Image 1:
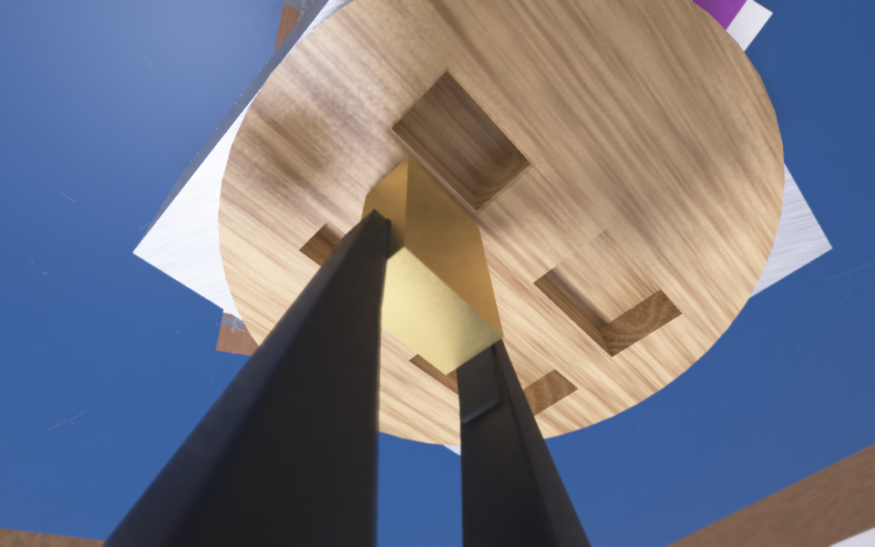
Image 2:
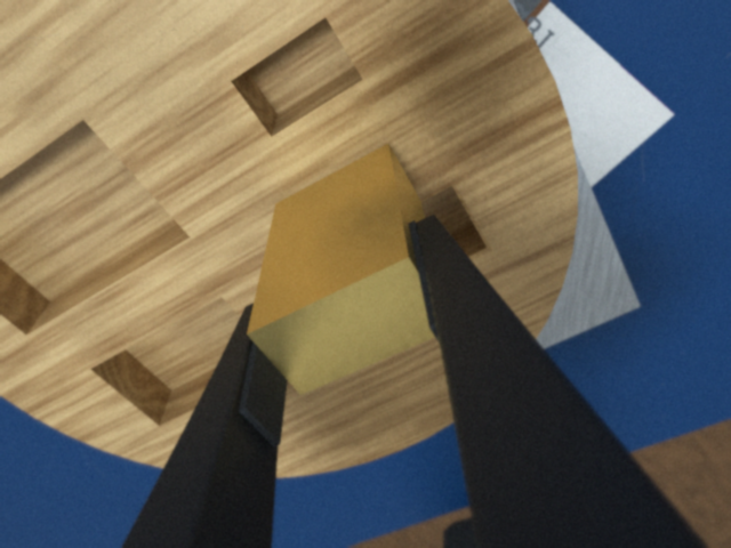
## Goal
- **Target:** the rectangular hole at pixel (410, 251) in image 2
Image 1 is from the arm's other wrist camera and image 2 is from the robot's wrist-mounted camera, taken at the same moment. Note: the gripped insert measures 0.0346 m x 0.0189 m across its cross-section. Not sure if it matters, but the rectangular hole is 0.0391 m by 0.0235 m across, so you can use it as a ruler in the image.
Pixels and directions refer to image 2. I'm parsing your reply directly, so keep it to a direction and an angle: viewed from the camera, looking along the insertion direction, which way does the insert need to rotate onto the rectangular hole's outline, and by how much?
counterclockwise 2.1°
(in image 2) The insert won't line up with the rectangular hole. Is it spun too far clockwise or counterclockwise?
It's spun 2.1° too far clockwise.
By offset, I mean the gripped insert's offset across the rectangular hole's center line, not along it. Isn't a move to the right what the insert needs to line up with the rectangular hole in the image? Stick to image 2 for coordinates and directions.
Yes
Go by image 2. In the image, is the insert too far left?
Yes
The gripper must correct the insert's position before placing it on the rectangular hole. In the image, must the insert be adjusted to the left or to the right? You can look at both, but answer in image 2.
To the right
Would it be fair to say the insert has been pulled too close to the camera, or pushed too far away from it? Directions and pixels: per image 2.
pulled
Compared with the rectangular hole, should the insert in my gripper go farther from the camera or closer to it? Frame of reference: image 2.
It should go farther from the camera.
